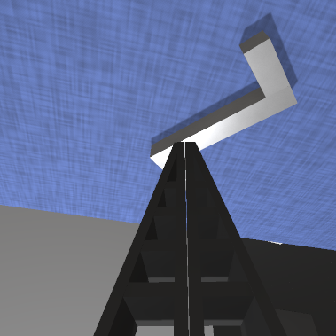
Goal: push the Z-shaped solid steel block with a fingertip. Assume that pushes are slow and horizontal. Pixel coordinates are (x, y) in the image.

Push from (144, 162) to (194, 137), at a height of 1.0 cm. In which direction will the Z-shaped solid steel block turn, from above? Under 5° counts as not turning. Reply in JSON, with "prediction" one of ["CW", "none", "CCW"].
{"prediction": "none"}
